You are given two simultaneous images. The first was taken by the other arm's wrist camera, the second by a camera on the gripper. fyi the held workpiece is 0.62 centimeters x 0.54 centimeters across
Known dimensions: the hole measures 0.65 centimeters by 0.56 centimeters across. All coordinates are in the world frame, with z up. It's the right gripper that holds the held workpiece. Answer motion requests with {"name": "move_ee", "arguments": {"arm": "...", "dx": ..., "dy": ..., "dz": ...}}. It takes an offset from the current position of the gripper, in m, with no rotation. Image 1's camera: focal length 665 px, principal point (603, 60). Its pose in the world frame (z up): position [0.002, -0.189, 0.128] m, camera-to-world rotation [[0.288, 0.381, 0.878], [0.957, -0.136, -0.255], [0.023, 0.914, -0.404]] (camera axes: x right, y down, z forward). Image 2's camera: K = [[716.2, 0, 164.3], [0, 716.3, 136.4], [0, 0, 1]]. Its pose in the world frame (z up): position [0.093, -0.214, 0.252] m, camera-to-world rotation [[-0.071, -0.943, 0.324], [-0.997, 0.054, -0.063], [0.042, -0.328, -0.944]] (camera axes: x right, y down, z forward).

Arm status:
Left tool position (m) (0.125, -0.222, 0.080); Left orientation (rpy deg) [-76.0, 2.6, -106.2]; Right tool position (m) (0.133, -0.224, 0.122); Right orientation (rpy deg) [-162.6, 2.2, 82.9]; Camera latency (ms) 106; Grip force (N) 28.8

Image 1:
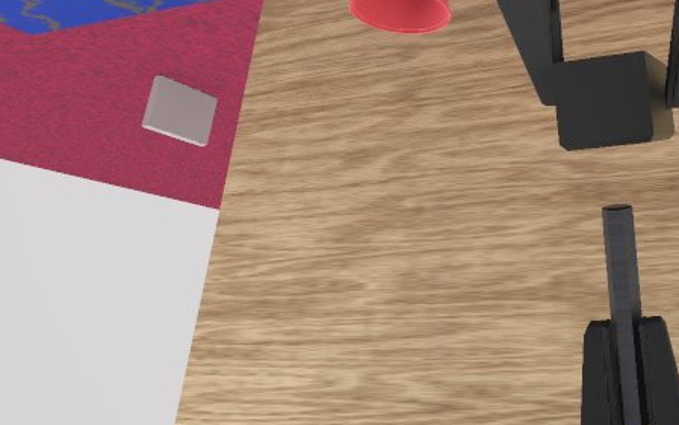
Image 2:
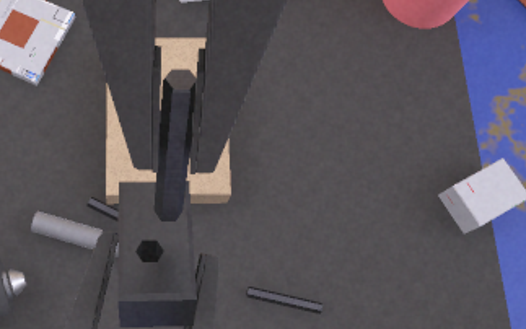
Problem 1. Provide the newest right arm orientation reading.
[-162.6, 2.2, 82.9]

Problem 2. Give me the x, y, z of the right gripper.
(0.133, -0.224, 0.122)
